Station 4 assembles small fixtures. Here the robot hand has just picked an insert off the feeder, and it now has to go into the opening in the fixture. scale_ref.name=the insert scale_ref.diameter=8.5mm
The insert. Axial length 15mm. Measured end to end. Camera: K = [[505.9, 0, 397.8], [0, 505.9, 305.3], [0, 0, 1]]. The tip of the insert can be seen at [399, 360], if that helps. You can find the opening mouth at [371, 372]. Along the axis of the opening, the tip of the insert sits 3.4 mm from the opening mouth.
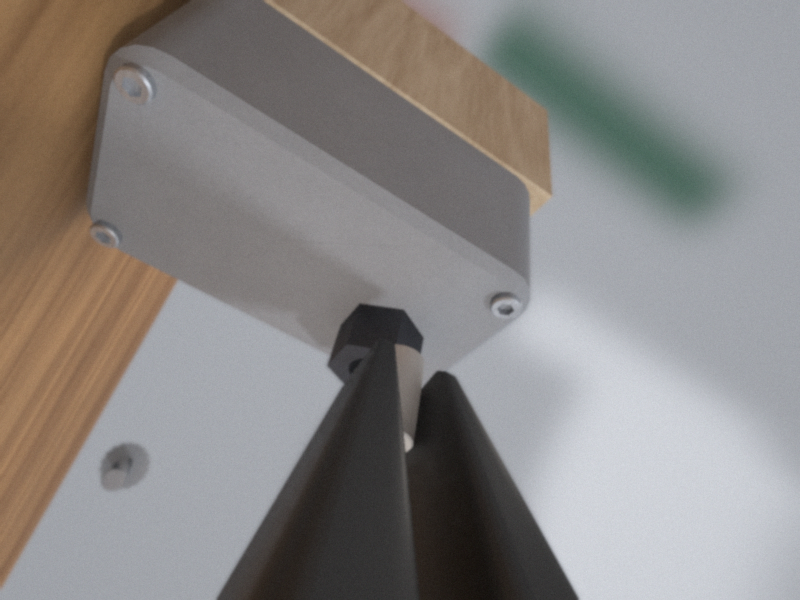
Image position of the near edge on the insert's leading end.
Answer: [403, 345]

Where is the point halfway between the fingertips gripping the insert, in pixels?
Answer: [398, 378]

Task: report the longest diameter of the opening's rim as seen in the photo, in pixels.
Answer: 47

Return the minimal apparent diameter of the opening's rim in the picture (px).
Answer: 27

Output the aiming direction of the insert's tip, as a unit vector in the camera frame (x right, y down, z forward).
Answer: [0.15, -0.72, 0.67]

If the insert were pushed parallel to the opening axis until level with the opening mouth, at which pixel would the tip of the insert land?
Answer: [402, 345]

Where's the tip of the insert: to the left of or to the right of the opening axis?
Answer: Right

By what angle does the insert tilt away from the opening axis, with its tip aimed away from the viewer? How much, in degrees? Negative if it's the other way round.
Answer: -0.4

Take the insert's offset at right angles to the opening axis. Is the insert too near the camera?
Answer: Yes
